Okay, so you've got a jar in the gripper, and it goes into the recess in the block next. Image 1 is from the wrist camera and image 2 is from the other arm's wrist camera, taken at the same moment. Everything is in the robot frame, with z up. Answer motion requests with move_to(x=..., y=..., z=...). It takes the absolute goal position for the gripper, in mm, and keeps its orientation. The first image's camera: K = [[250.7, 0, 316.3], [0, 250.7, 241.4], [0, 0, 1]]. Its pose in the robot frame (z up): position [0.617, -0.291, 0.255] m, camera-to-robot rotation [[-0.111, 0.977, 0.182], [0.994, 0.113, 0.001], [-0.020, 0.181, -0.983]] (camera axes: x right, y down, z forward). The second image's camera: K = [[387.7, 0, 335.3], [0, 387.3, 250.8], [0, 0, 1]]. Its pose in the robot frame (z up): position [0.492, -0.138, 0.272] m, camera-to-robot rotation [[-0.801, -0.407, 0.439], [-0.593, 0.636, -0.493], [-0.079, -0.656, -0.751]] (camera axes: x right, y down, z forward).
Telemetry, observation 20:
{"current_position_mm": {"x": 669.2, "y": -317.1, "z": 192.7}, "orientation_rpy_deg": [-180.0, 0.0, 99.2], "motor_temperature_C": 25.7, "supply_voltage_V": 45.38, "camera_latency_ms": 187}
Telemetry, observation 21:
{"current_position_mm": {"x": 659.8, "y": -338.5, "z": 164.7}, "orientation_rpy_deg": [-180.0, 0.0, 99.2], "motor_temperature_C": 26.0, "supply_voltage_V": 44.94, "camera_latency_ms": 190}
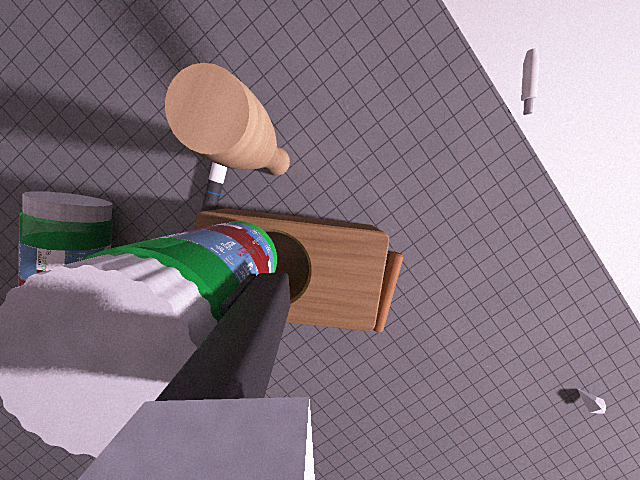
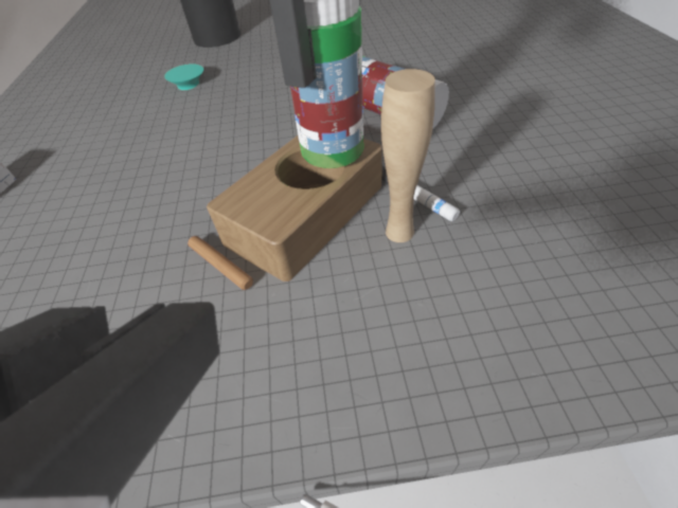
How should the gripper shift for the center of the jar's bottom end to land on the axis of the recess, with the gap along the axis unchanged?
move_to(x=667.5, y=-318.6, z=164.7)

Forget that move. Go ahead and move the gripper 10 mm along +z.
move_to(x=659.8, y=-338.5, z=174.7)

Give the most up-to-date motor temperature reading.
26.0 C
